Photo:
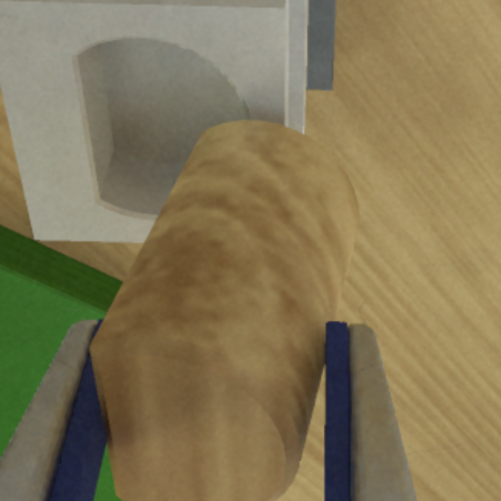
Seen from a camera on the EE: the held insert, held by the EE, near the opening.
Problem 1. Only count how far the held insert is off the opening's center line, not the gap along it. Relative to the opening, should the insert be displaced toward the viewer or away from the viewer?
Toward the viewer
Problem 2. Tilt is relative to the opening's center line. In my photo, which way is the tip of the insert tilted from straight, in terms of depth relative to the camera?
Away from the camera
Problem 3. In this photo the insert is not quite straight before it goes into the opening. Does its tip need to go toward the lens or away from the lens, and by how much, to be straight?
Toward the lens, 2°
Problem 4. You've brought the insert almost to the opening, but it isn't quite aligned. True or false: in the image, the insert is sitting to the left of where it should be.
False
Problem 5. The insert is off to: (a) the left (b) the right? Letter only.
b
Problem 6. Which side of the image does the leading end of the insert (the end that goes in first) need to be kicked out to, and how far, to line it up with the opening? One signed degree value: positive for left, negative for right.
10°
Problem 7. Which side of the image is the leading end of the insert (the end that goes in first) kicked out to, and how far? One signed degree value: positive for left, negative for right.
-10°
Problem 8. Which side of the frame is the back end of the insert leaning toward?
Left
